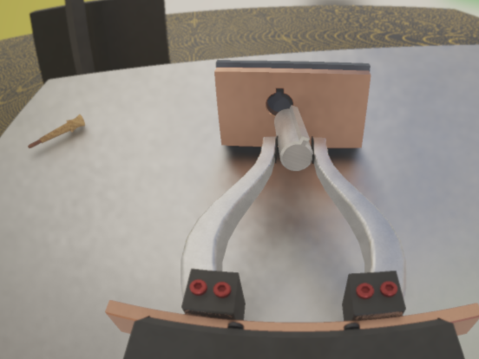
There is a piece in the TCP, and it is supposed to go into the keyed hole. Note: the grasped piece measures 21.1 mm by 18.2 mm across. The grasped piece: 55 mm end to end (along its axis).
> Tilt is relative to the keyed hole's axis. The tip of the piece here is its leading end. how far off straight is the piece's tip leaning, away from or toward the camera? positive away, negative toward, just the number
+9°
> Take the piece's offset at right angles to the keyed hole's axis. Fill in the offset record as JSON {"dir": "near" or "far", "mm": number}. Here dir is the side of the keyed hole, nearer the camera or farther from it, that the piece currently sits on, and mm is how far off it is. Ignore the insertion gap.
{"dir": "far", "mm": 10}
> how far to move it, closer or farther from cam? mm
closer, 10 mm
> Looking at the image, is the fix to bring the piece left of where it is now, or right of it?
The fix is to bring it left.
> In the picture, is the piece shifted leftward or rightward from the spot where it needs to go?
It's shifted rightward.
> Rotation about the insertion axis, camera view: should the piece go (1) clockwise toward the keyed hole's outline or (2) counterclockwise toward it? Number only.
2
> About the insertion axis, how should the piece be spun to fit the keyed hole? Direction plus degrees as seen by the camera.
CCW 24°
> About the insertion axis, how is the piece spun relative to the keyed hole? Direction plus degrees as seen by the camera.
CW 24°
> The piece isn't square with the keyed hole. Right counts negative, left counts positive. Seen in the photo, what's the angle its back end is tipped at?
-6°
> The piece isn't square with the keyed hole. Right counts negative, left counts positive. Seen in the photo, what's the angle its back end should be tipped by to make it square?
6°
